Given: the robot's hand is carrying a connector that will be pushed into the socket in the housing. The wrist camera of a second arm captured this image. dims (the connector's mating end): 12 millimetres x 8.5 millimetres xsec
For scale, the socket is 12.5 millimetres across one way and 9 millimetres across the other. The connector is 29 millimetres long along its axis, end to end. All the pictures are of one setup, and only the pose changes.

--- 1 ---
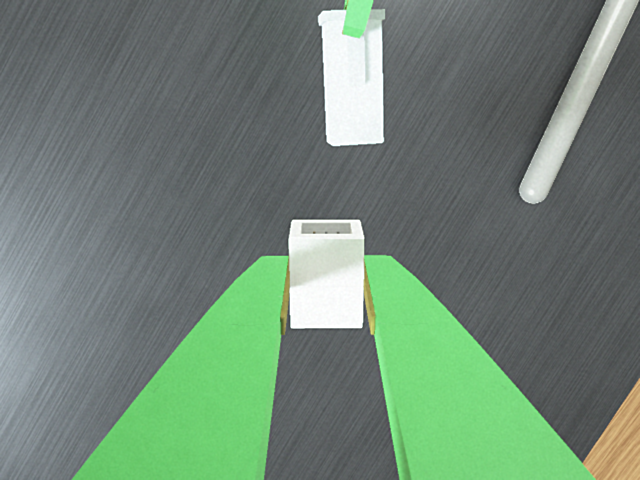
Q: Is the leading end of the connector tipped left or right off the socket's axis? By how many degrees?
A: right, 2°
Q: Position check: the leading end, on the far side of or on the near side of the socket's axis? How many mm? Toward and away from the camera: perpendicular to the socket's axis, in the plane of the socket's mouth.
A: far side, 0.6 mm
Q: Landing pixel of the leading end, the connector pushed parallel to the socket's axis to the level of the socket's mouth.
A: (353, 227)

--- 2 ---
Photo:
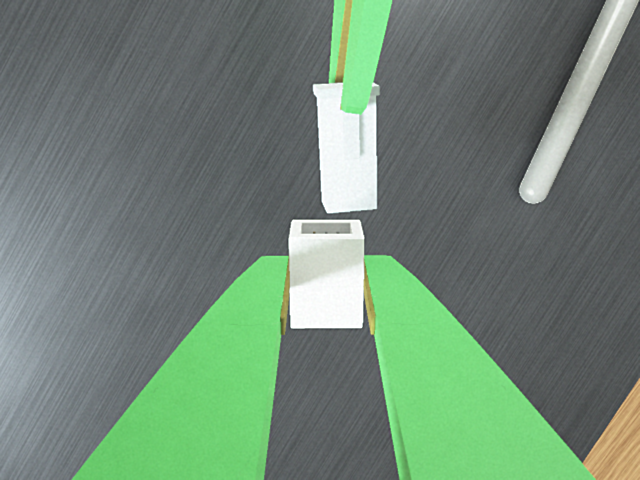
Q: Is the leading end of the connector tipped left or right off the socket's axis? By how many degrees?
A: right, 2°
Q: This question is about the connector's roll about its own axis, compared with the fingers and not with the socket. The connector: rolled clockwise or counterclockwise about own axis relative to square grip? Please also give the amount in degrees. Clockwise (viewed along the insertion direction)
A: 0°
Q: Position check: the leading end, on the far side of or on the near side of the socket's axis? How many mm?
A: far side, 0.4 mm
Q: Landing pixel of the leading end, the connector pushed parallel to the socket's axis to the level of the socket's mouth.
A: (348, 227)
